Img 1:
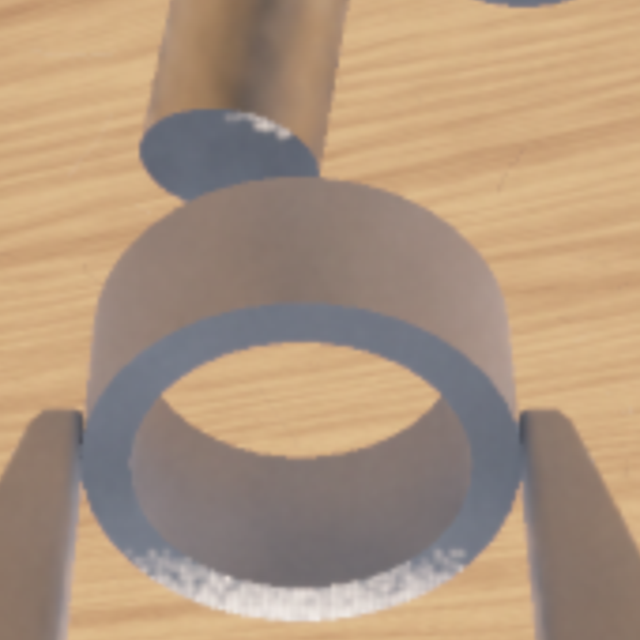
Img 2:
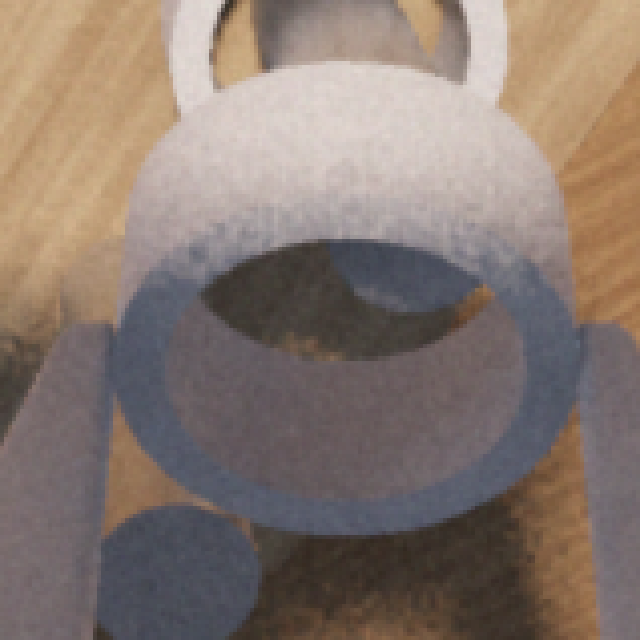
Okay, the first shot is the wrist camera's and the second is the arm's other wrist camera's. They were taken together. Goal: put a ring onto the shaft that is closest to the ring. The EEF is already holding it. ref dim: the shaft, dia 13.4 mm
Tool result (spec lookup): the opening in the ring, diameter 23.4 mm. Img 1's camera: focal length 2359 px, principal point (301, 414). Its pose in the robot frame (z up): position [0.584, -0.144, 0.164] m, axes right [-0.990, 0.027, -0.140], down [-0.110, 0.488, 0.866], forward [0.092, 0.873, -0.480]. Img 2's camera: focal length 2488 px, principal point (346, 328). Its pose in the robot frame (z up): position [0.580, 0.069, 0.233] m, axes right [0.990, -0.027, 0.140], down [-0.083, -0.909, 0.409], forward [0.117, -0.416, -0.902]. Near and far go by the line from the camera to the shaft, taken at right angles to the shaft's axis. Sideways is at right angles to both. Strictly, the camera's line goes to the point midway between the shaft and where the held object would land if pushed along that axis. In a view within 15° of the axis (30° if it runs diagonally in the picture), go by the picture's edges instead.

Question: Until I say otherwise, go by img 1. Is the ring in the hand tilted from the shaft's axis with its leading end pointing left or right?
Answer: left
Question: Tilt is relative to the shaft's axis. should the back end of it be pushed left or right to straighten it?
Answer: left
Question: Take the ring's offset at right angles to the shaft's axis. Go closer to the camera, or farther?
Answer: Closer.
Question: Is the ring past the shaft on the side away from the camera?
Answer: Yes
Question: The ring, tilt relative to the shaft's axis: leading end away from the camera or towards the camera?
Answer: away
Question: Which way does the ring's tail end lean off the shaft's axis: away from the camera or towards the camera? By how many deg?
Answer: 19 deg towards
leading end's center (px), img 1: (301, 340)
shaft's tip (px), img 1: (229, 164)
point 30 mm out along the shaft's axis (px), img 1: (160, 526)
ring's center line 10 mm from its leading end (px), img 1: (301, 435)
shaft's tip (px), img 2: (417, 228)
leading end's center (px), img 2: (346, 237)
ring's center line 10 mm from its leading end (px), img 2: (346, 337)
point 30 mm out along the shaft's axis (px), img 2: (497, 407)
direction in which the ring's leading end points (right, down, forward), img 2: [0.00, -0.68, 0.73]
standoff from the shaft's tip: 0.0116 m
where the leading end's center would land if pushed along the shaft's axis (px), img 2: (323, 176)
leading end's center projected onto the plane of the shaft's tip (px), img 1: (322, 209)
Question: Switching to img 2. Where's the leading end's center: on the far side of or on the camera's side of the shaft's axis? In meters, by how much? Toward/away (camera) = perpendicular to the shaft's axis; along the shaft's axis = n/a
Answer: 0.0067 m to the camera's side
